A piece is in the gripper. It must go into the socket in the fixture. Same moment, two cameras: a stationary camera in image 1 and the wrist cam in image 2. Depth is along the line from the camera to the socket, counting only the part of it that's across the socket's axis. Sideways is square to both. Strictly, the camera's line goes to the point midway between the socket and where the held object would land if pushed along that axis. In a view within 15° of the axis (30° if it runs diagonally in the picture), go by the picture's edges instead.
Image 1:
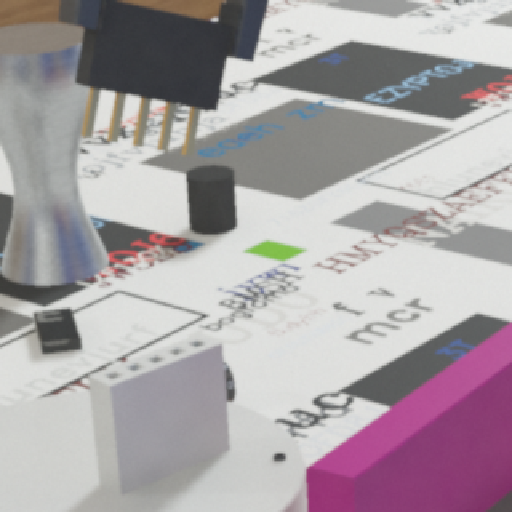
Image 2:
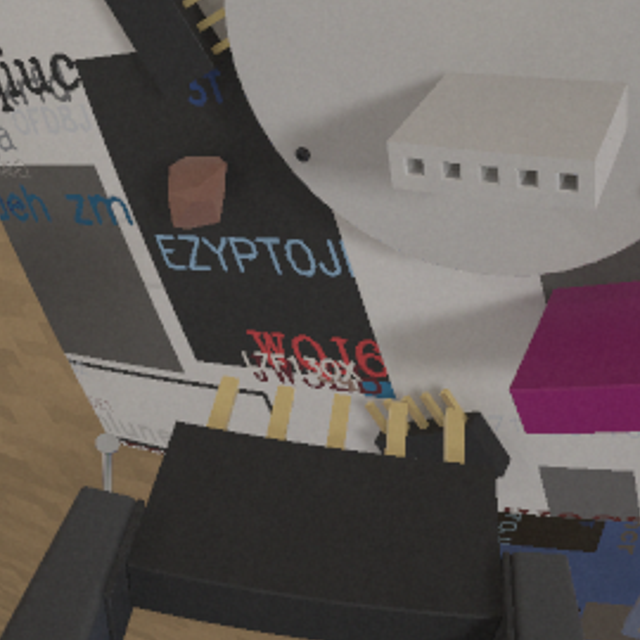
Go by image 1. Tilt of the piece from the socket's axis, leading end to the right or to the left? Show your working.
Leading end at (137, 146)
30 mm back along its center line: (157, 39)
If it were straight, that would be at (128, 41)
The difference has a component of 29.2 px to the right
At about 3.58 px/mm, that's 29.2 / 3.58 = 8.2 mm
Its rear end leans asin(8.2 / 30) = 16° that way, so its leading end points to the left
Final answer: Left
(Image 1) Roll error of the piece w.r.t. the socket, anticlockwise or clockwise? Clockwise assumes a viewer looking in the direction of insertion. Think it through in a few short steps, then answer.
Across its leading end, its midline runs from (82, 136) to (190, 155)
Matched to the socket, that would run from (90, 138) to (183, 153)
So it's rolled about 13° clockwise
Final answer: Clockwise
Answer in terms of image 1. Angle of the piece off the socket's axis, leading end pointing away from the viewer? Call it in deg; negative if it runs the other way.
-14
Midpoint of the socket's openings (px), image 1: (156, 359)
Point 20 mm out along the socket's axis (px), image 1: (150, 296)
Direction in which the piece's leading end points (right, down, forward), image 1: [-0.21, 0.95, 0.25]
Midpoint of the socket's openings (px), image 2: (488, 175)
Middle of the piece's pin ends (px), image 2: (341, 400)
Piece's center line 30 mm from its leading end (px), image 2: (317, 565)
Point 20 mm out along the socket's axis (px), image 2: (454, 230)
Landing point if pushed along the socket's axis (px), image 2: (488, 176)
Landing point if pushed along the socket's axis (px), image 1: (156, 359)
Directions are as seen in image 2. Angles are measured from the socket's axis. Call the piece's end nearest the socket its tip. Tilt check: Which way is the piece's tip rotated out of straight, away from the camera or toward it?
The tip is rotated 13° away from the camera.
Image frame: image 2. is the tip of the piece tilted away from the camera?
yes
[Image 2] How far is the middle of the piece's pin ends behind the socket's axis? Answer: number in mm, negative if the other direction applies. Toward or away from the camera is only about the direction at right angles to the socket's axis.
0.2
